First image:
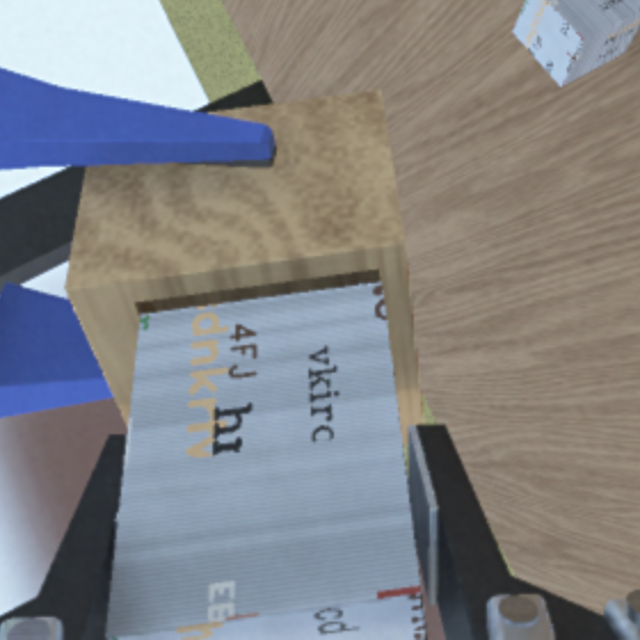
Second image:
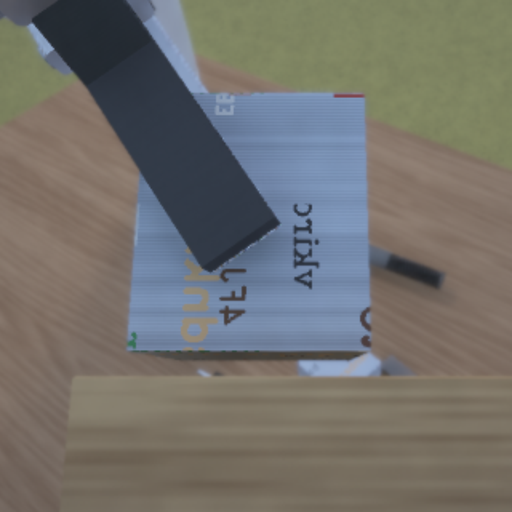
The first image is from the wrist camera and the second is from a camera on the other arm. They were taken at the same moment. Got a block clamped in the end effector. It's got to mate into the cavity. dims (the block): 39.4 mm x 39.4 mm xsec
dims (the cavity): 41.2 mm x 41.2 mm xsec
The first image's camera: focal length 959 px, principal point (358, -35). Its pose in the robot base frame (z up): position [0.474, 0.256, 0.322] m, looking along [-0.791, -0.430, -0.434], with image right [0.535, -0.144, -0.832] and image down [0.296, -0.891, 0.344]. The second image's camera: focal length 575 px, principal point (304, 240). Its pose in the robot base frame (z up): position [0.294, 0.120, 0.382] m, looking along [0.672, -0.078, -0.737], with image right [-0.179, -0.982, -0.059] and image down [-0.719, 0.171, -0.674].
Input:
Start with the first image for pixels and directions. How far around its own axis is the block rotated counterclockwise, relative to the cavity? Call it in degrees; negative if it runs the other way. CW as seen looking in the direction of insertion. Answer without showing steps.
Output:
0.0
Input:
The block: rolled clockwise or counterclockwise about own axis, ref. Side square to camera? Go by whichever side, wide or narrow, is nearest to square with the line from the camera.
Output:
counterclockwise
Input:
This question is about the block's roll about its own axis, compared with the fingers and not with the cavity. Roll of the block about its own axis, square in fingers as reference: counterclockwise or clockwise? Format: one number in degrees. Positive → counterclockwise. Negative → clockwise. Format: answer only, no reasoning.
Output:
8.4
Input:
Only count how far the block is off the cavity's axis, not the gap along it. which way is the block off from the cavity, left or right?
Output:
right
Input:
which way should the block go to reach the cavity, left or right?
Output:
left
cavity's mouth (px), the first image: (274, 355)
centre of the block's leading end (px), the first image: (278, 365)
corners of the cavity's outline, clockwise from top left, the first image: (133, 302), (378, 268), (396, 400), (183, 430)
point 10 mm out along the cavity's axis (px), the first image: (275, 408)
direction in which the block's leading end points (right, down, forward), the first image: [-0.09, -0.58, 0.81]
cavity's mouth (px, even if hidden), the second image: (274, 378)
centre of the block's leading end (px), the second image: (258, 356)
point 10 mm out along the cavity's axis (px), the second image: (274, 325)
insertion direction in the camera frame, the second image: [0.00, 0.97, -0.24]
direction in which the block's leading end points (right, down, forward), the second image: [0.00, 0.97, -0.24]
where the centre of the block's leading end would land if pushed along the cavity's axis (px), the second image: (257, 378)
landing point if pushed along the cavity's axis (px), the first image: (278, 344)
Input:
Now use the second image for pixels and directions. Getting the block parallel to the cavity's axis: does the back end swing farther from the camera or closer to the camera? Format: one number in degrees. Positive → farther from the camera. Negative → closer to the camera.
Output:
0.2
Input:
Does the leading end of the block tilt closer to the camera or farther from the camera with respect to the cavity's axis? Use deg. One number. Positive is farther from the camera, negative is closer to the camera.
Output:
0.2
